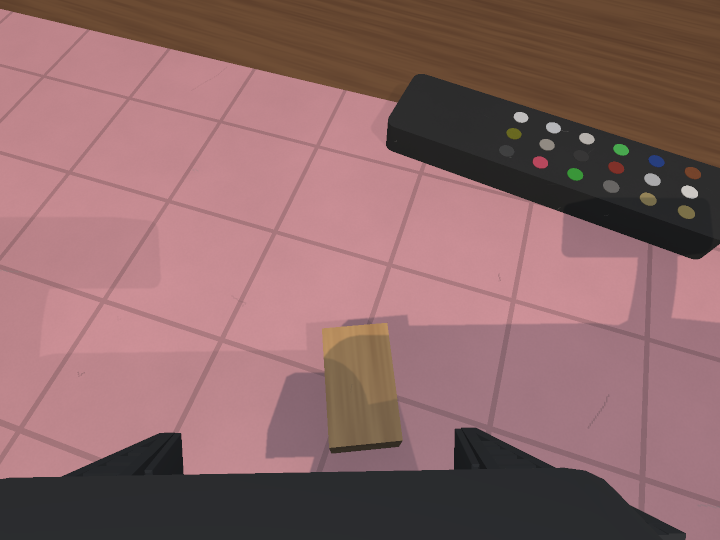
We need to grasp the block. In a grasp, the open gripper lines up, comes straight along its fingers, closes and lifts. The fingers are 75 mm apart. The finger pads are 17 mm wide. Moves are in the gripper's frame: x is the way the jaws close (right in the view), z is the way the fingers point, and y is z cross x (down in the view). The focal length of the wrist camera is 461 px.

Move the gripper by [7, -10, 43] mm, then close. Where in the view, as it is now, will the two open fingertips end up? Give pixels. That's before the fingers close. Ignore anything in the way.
[244, 372] and [448, 369]

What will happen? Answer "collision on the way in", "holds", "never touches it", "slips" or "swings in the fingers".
holds

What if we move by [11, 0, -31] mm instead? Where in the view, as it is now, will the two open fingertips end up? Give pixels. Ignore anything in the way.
[180, 539] and [536, 532]

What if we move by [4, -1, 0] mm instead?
[197, 458] and [467, 453]

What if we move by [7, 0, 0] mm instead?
[209, 460] and [478, 455]

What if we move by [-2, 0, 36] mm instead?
[216, 407] and [427, 404]

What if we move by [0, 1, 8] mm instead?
[194, 449] and [447, 444]

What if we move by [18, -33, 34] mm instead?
[268, 316] and [486, 313]
